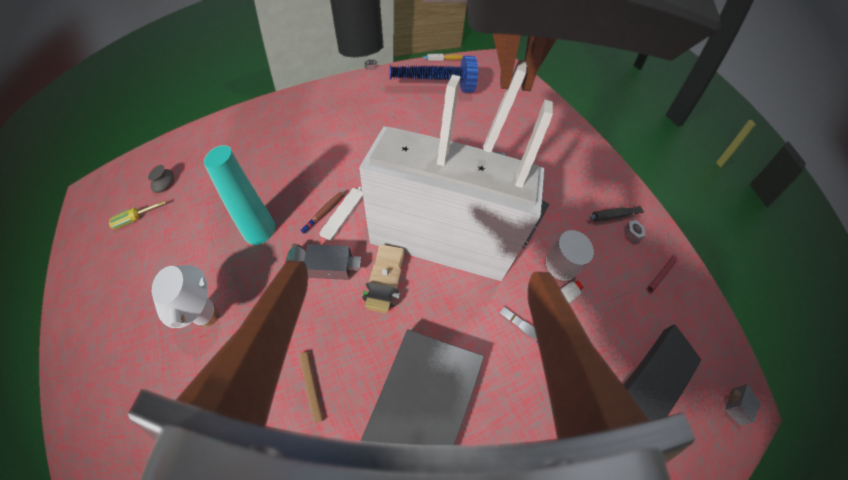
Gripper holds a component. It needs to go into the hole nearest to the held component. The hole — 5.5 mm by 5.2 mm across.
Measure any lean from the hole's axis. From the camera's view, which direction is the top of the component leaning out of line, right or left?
Right
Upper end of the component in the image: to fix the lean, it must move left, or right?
left
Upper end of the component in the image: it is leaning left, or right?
right
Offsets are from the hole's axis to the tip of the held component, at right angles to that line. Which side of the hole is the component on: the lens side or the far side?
the far side
